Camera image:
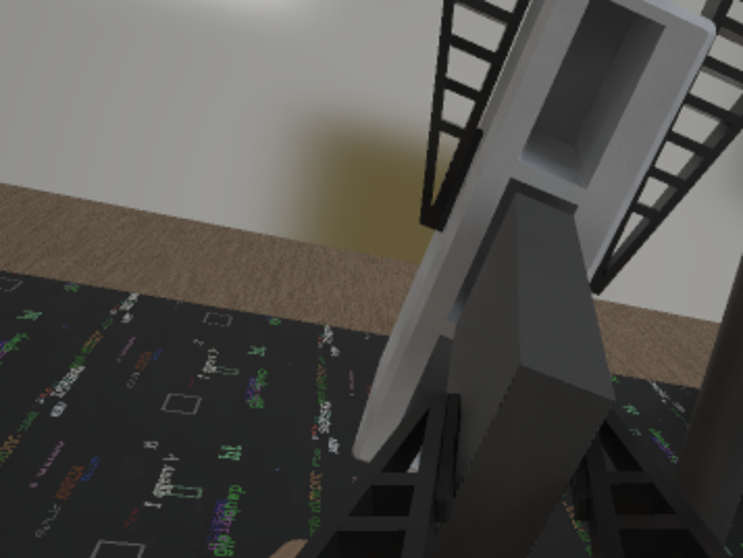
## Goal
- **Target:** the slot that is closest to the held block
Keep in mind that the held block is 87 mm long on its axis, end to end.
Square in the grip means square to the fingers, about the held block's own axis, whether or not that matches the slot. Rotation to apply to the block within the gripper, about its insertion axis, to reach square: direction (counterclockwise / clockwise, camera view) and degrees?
counterclockwise, 24°

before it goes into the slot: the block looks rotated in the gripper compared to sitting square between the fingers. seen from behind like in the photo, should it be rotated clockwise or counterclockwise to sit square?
counterclockwise

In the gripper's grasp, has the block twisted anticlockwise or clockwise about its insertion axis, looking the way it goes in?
Clockwise
